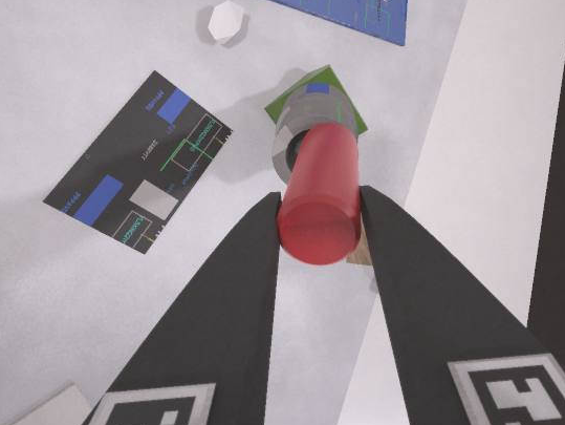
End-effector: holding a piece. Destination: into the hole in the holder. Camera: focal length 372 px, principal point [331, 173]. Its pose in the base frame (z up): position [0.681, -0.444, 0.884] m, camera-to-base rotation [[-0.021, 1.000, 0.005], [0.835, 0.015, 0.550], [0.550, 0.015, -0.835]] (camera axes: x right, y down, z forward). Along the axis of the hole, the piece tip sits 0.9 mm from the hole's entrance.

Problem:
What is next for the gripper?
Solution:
Swing the piece's rear end 4 degrees to the right, pivoting on its tip. Move the piece 6.9 mm to the left and 5.1 mm away from the viewer. Then guide it straight in.
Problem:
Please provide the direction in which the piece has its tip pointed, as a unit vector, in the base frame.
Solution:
[-0.42, 0.53, -0.73]
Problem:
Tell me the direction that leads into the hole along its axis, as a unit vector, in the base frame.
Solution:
[-0.42, 0.48, -0.77]
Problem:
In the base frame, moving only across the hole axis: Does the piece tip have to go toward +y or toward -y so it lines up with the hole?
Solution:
-y
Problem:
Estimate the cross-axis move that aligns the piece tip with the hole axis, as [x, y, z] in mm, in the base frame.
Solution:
[4.6, -4.8, -5.5]
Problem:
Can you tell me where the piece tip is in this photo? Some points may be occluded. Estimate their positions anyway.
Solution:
[329, 148]
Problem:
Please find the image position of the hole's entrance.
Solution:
[315, 157]
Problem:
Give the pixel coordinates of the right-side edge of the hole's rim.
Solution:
[344, 157]
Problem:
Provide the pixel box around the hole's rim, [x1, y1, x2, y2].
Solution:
[285, 128, 344, 183]
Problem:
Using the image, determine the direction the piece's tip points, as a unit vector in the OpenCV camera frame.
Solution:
[0.05, -0.43, 0.90]
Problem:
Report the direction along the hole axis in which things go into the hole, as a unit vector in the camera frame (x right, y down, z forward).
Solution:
[-0.01, -0.42, 0.91]
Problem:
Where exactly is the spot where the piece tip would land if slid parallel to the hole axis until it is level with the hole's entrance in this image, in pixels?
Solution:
[329, 147]
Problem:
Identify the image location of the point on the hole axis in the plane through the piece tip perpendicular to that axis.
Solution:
[315, 157]
